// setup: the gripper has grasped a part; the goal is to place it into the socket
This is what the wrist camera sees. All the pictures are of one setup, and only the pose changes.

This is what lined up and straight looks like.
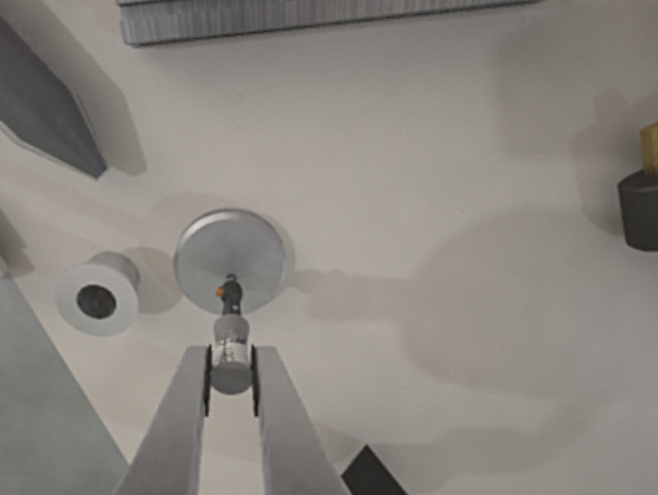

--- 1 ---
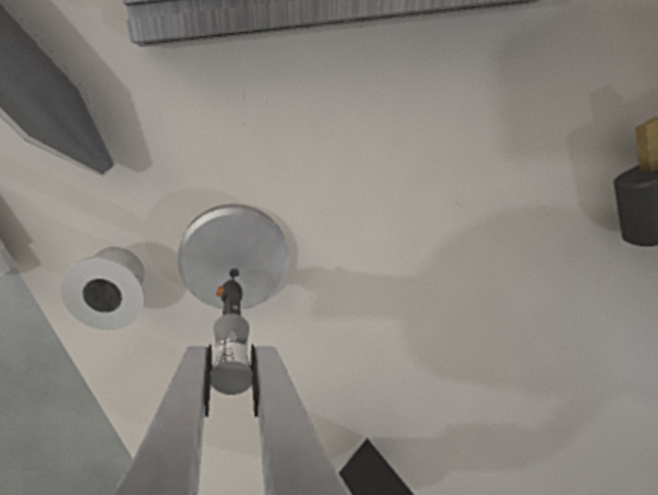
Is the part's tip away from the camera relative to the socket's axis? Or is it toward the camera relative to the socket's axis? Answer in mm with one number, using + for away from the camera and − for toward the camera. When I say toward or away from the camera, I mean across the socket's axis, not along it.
1
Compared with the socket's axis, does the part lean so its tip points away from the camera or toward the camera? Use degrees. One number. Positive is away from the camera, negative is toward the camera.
0

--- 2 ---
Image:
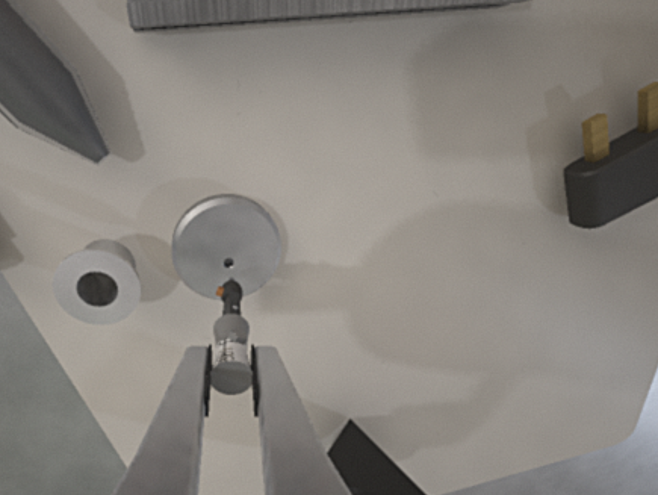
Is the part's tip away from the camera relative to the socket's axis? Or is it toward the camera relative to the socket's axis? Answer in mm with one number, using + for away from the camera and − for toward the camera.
4
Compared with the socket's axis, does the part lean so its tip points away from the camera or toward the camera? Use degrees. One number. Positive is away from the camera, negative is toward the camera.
2

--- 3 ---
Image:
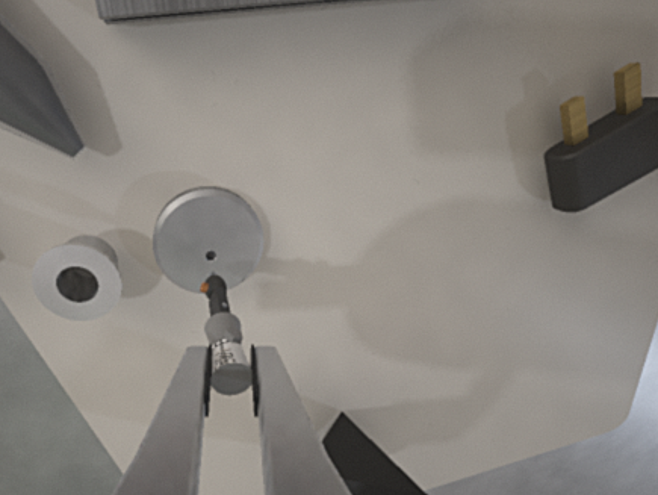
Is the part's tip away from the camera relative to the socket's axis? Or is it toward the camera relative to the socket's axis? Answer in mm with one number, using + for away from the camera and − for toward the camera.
4
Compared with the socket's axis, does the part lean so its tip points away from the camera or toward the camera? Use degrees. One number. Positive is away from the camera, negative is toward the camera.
-3

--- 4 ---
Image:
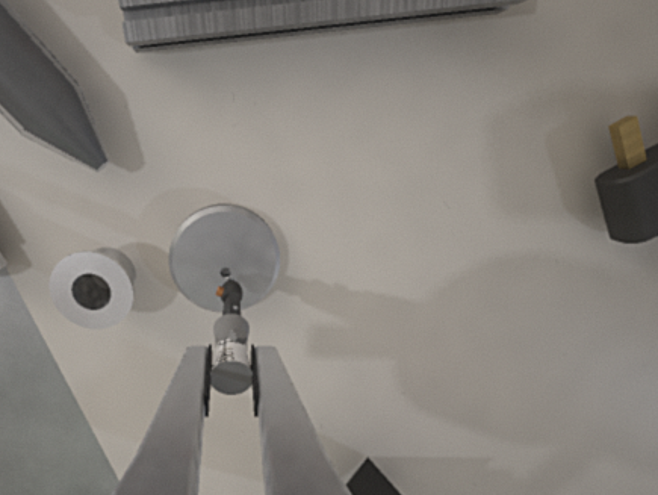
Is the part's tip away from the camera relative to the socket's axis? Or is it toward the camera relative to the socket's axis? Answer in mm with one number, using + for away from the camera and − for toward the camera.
2
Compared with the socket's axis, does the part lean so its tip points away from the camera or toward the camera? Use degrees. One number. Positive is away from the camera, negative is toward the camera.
-7

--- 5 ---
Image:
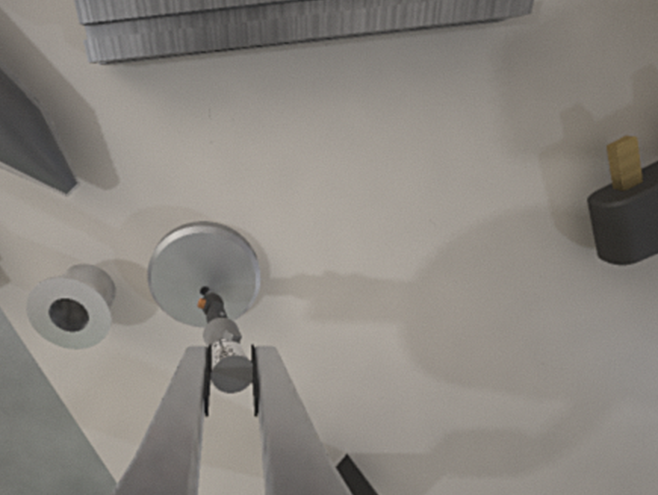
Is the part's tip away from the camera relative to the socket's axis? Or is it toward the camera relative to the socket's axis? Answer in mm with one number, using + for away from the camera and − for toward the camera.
1
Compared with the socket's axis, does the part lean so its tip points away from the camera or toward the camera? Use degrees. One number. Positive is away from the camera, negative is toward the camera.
8
